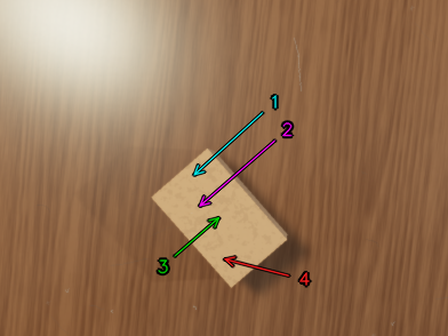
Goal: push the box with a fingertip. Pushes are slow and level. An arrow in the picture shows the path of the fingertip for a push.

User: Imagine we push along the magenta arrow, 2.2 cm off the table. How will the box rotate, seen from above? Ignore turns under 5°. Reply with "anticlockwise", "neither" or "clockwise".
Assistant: anticlockwise
